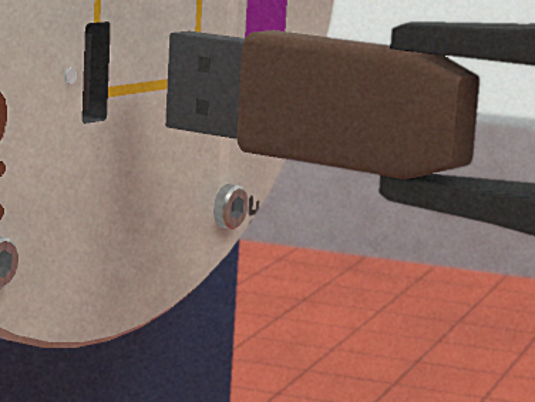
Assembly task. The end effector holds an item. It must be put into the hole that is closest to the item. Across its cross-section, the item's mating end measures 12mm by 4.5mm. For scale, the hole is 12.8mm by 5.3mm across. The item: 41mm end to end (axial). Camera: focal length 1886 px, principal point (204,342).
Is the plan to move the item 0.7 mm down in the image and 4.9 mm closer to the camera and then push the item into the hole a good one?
Yes. It's already straight, so go ahead.

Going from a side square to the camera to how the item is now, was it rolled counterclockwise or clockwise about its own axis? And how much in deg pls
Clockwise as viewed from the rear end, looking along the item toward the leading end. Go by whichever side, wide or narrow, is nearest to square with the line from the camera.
9° counterclockwise

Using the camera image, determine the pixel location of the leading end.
(176,79)

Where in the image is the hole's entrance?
(96,72)

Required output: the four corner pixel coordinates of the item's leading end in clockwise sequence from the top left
(168,32), (189,30), (184,124), (164,127)

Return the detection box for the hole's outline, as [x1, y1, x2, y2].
[81, 21, 110, 124]

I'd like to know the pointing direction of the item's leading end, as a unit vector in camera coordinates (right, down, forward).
[-0.82, -0.19, 0.54]

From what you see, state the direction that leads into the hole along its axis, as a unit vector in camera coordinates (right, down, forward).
[-0.82, -0.19, 0.54]

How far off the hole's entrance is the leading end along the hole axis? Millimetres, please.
9.1 mm

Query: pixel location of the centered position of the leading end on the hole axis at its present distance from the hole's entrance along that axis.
(153,81)

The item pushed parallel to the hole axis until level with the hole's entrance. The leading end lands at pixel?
(119,70)
